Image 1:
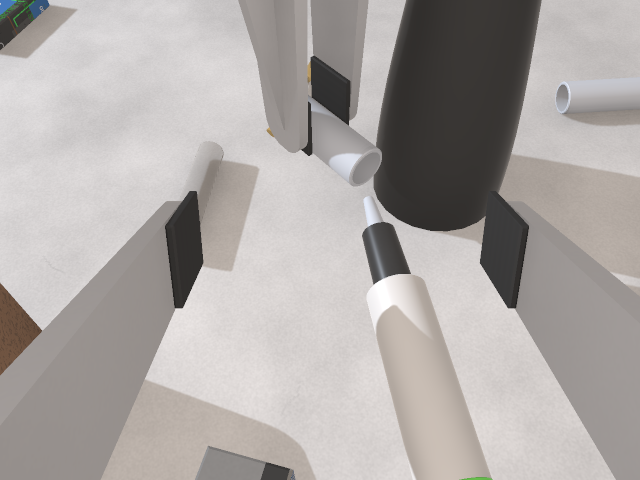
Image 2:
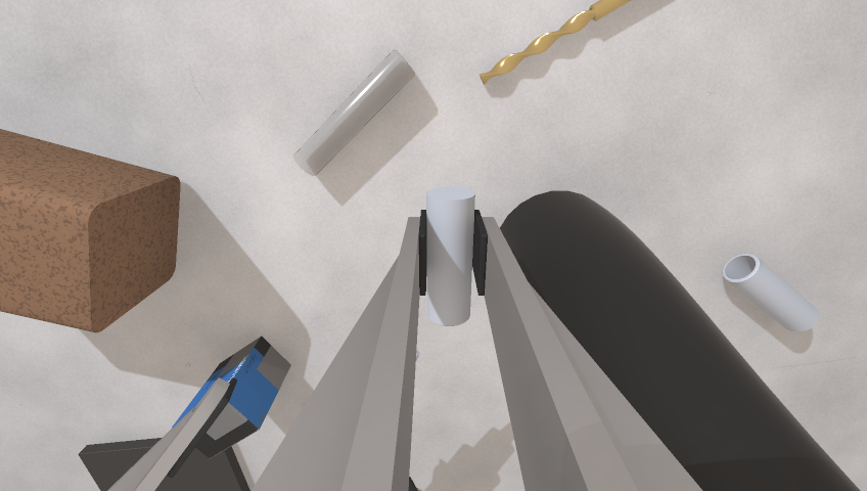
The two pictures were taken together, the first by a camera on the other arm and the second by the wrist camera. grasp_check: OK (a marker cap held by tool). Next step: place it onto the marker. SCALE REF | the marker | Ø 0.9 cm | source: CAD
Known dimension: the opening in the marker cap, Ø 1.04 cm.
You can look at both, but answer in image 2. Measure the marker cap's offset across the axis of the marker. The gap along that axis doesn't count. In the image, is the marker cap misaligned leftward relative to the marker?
No
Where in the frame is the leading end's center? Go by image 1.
[366, 168]
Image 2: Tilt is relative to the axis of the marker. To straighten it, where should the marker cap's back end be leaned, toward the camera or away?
It should be leaned away from the camera.
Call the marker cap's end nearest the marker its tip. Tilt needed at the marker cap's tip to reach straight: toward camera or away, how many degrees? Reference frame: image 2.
Toward, 12.0°
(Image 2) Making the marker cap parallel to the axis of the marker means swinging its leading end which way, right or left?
Left
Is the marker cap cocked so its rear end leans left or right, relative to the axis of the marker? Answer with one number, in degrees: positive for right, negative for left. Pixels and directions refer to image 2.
-28.4
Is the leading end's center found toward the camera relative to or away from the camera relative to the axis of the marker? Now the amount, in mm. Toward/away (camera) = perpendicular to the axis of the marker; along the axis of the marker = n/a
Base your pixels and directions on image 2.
Away, 4.0 mm
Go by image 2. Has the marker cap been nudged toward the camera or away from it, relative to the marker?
Away from it
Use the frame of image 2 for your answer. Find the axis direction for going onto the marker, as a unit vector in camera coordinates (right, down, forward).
[-0.51, 0.80, 0.32]
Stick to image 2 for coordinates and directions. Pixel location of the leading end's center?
[448, 314]
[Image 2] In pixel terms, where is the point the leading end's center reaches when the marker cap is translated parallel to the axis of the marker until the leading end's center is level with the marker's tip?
[424, 349]
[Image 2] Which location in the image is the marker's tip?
[415, 352]
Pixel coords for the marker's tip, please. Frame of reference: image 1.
[368, 199]
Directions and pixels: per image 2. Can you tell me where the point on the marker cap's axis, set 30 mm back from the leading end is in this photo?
[450, 216]
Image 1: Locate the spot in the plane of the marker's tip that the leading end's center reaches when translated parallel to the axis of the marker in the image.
[378, 206]
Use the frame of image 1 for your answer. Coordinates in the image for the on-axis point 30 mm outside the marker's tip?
[345, 122]
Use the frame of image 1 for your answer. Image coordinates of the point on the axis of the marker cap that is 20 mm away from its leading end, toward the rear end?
[319, 130]
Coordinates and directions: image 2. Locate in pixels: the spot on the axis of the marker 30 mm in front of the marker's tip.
[471, 272]
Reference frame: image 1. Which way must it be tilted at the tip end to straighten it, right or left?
left
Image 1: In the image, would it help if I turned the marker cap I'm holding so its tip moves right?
No
